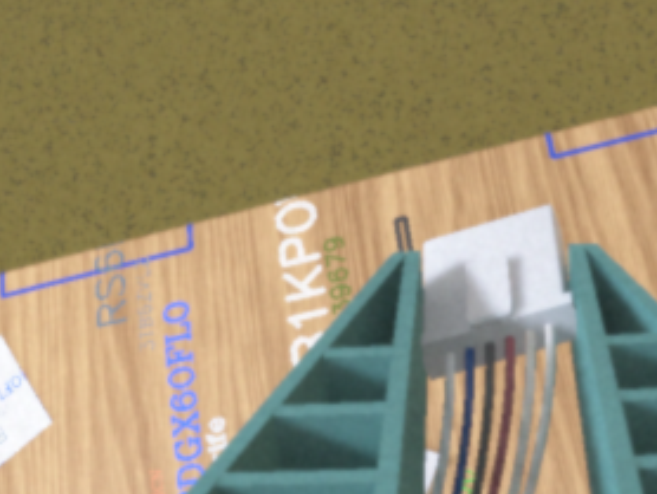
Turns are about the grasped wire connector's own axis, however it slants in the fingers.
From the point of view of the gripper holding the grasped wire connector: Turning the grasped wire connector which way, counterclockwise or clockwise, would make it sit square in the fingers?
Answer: clockwise
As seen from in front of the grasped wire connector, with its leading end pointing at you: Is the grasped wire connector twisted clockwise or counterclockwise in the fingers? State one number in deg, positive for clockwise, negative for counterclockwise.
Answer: 16
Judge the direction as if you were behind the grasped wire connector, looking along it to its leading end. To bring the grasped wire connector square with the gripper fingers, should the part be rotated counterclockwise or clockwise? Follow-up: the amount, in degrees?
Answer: clockwise, 16°
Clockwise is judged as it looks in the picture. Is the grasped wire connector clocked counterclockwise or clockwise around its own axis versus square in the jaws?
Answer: counterclockwise
